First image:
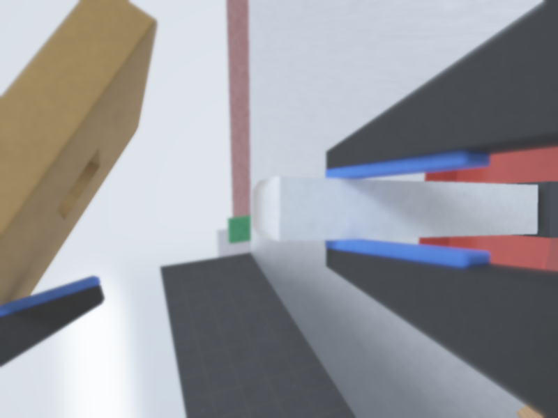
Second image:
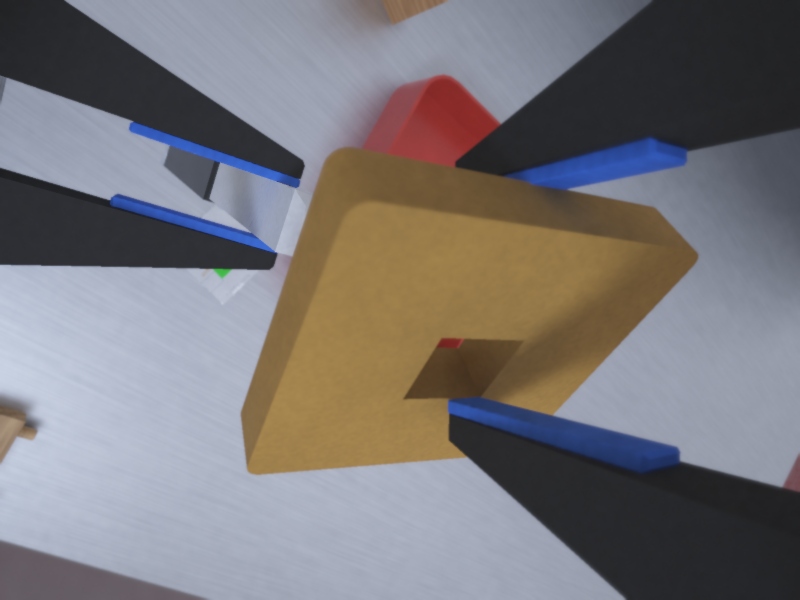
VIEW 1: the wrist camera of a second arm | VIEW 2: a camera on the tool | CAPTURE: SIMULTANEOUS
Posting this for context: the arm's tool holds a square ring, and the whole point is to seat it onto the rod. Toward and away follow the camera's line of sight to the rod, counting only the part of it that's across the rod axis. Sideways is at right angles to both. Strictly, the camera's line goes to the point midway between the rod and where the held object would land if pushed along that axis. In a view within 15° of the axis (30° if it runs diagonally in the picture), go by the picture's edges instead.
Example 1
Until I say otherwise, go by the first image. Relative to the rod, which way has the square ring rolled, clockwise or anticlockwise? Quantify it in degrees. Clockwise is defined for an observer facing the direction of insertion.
anticlockwise, 11°

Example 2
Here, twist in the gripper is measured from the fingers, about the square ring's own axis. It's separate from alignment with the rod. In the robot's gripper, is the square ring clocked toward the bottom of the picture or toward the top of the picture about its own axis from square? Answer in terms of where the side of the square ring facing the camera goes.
down

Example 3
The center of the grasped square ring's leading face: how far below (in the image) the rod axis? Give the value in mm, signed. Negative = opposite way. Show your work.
Leading end at (80, 185), rod at (258, 208)
Gap along the axis ≈ 27.5 mm
Pushed straight on, it lands at (245, 189)
Its miss has a component of 19.3 px toward the top of the picture
Scale that way ≈ 5.64 px/mm
Offset = 19.3 / 5.64 = 3.4 mm
Answer: -3.4

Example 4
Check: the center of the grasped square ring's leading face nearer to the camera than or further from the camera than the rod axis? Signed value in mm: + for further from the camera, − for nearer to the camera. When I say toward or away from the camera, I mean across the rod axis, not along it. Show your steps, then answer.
The first image: leading end at (80, 185), rod at (258, 208)
The second image: leading end at (440, 318), rod at (318, 232)
Let g be the gap along the axis, d the offset away from the first image's camera, and s the offset downward in the first image
s ≈ -3.4 mm
In the first image it looks 28.6 mm out along the axis: 0.95 g + 0.3 d + 0.01 s = 28.6
In the second image it looks 18.3 mm out along the axis: 0.39 g + 0.91 d - 0.17 s = 18.3
Solving: g = 27.7 mm, d = 7.6 mm
Answer: 7.6

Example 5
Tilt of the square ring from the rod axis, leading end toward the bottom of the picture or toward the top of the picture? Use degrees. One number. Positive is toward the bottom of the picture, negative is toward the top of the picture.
29

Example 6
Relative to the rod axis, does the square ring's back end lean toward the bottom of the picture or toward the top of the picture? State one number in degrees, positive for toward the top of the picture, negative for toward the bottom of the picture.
29

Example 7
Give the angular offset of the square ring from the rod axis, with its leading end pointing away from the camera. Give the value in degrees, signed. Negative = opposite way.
-4
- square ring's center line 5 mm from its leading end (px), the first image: (50, 169)
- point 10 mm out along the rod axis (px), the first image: (197, 208)
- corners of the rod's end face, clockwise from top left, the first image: (252, 189), (264, 188), (264, 229), (252, 226)
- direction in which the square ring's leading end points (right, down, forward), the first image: [0.83, 0.48, 0.27]
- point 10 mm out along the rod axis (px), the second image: (342, 245)
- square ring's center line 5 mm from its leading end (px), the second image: (453, 349)
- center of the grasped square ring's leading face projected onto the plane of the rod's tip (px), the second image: (353, 265)

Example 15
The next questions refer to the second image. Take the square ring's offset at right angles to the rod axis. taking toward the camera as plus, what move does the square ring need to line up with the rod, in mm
+8.4 mm
